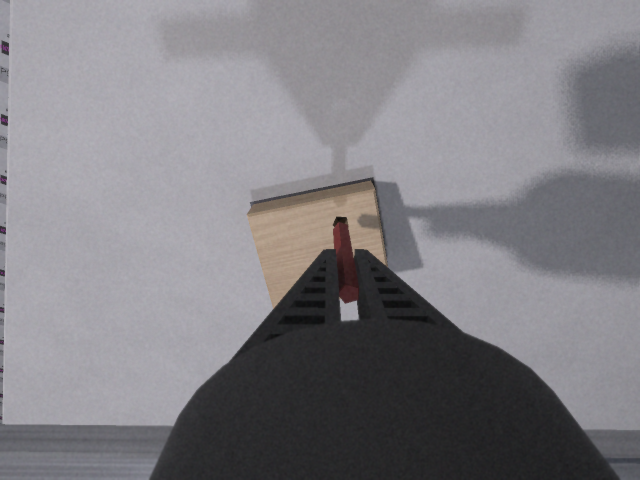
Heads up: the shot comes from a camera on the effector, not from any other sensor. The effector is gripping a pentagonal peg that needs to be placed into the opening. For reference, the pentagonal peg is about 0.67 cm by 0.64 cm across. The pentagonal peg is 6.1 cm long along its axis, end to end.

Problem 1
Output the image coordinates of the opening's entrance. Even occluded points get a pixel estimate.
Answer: (340, 223)
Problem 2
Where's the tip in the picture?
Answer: (341, 229)
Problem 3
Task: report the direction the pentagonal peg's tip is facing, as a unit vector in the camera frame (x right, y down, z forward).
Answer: [0.01, -0.34, 0.94]
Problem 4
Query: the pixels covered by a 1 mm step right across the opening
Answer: 2.1
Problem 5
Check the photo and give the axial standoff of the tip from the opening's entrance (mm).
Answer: 17.1 mm
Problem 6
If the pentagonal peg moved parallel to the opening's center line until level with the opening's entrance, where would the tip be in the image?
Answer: (339, 217)
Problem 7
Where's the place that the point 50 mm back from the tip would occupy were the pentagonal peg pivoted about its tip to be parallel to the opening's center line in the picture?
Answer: (346, 279)
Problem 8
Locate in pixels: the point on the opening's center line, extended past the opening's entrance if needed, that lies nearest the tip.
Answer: (342, 235)
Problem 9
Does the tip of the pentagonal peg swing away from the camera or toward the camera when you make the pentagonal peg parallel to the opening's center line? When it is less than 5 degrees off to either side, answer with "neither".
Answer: neither
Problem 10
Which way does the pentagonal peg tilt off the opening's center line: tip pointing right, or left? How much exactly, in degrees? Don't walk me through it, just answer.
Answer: 0 degrees
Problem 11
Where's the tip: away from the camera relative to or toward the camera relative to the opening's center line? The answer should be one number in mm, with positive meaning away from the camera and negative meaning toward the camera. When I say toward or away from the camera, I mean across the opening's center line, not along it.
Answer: -3.0
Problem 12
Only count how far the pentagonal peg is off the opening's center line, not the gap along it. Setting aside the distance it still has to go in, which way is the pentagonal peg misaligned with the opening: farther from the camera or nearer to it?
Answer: Nearer
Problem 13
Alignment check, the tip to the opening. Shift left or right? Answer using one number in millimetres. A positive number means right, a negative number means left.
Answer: 0.2
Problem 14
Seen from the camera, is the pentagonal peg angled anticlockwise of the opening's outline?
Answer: No
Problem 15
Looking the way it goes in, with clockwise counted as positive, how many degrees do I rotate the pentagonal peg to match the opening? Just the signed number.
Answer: -11
